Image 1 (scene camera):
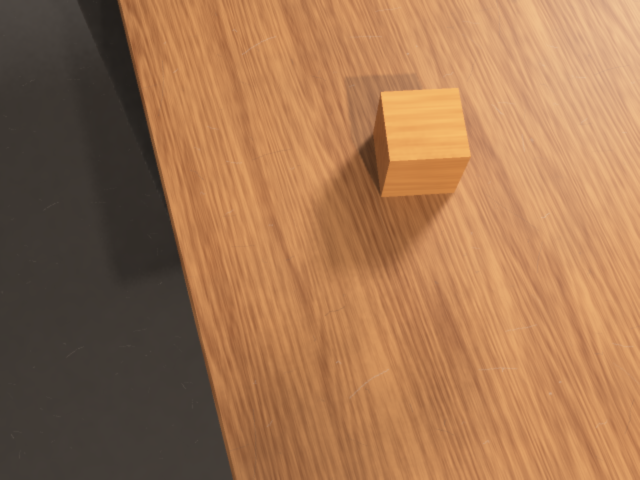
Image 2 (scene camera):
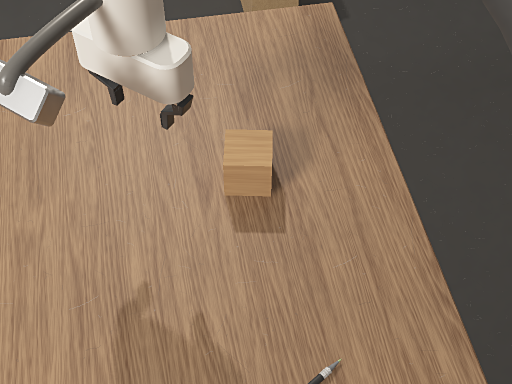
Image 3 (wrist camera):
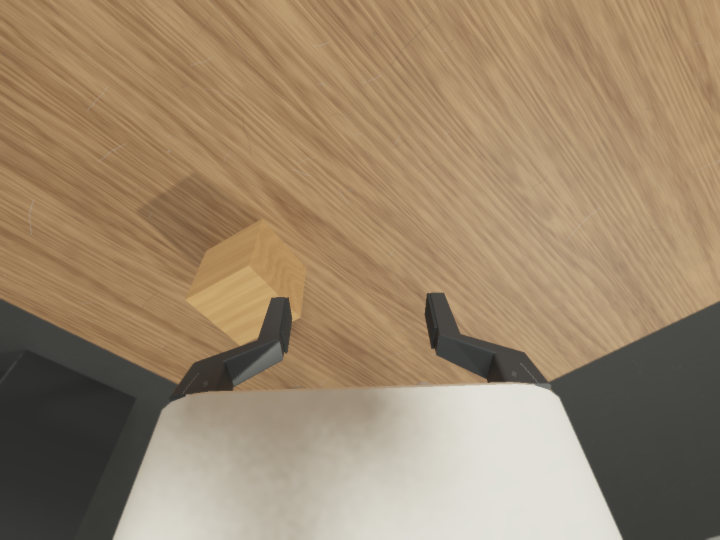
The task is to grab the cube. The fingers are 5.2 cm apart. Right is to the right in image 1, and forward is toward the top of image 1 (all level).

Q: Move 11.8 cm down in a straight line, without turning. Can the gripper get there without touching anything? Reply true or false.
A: true
